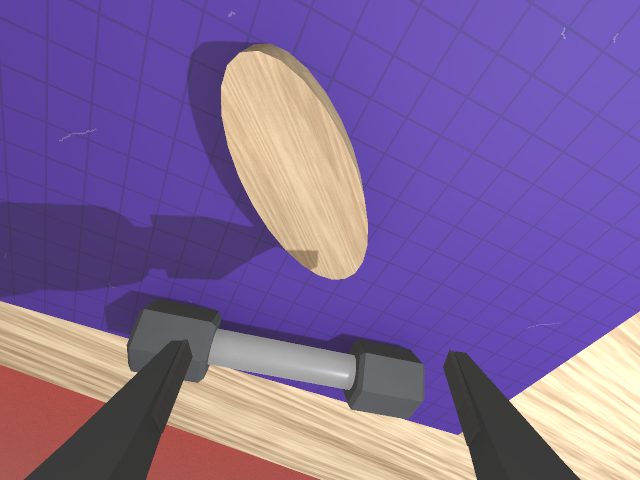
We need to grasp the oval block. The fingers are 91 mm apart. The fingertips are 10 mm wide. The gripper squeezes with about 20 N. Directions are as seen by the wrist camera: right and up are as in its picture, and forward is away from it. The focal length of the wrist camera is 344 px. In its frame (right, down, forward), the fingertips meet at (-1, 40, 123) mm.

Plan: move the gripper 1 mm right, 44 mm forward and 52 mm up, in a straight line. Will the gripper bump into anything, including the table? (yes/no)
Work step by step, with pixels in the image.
Path of the gripper's tip: (317, 352) to (320, 215)
Height above the table: 95 mm to 28 mm
Nothing is in the way.
Answer: no
